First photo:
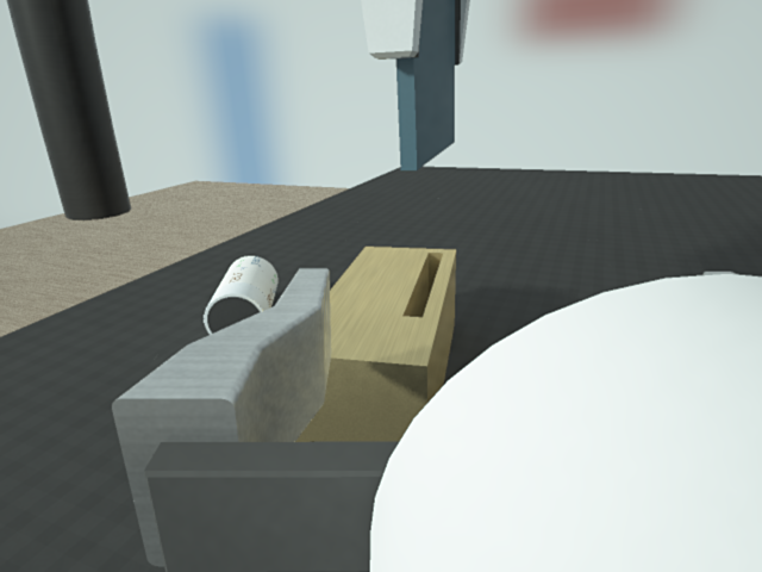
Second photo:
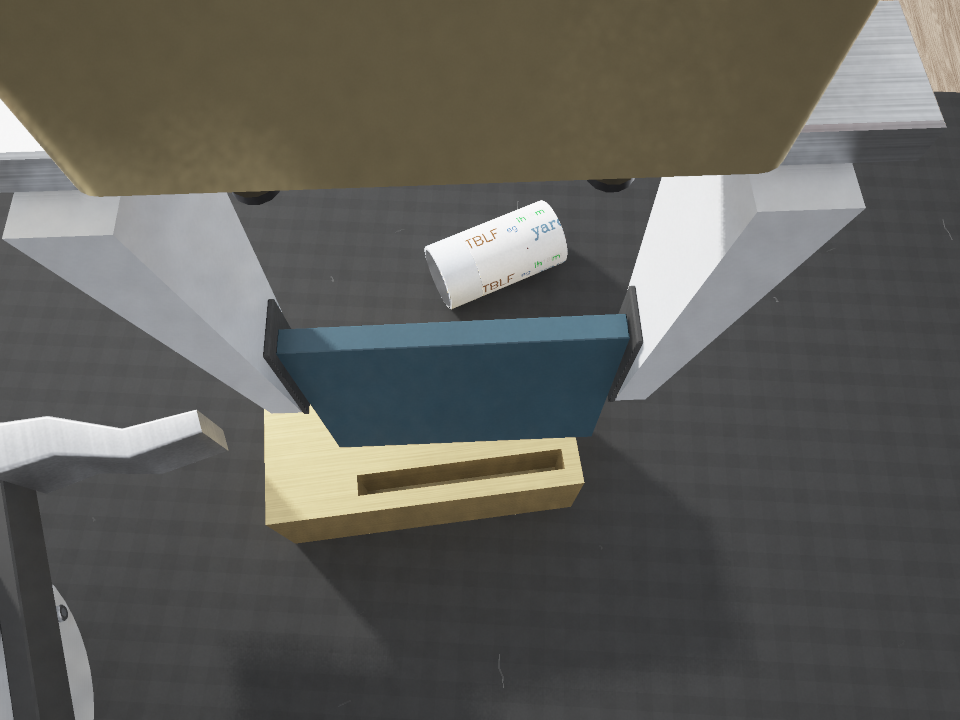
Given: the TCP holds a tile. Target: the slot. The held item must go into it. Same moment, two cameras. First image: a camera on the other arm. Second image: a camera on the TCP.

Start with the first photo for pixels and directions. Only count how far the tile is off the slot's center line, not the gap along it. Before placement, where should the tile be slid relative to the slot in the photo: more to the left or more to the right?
It should be slid more to the left.
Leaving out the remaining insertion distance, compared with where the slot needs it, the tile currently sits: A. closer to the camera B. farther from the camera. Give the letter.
B
